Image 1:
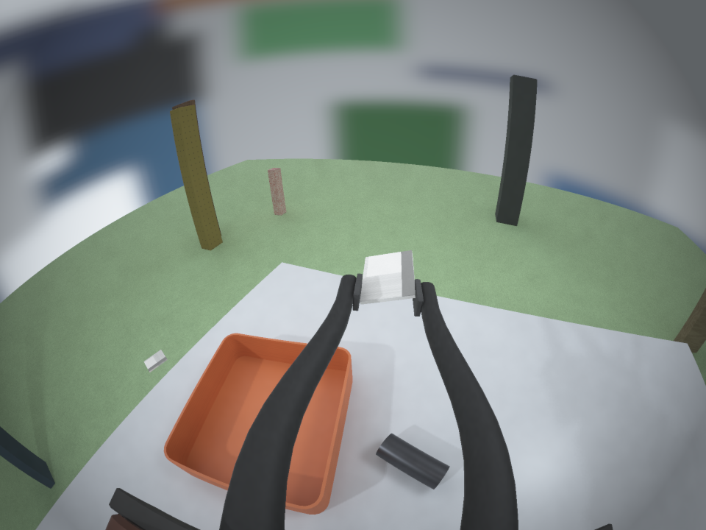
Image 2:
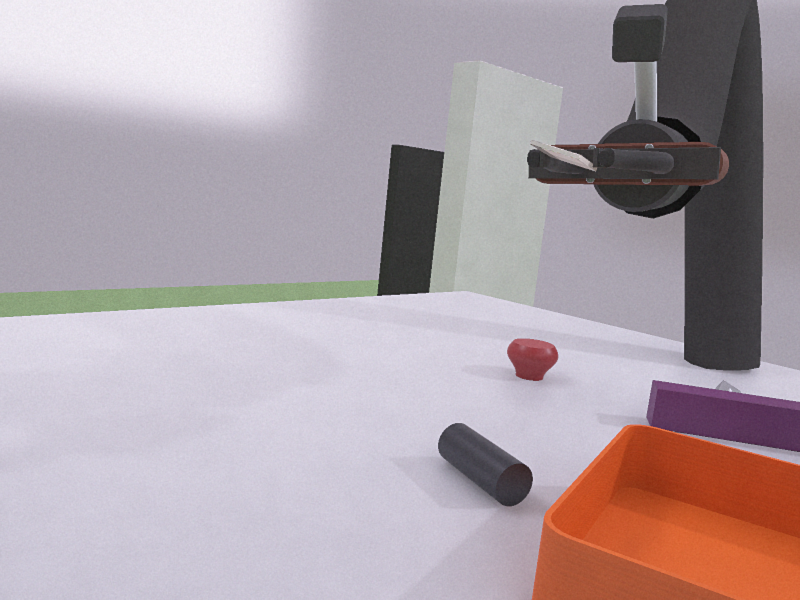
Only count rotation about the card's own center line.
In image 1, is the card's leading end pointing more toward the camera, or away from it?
Away
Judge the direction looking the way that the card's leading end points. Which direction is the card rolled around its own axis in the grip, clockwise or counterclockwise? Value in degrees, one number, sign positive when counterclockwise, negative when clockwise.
17
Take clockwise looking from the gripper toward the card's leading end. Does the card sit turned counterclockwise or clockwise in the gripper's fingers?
Counterclockwise
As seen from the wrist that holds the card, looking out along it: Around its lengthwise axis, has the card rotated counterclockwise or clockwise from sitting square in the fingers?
Counterclockwise
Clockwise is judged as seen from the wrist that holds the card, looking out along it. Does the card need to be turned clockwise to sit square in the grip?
Yes
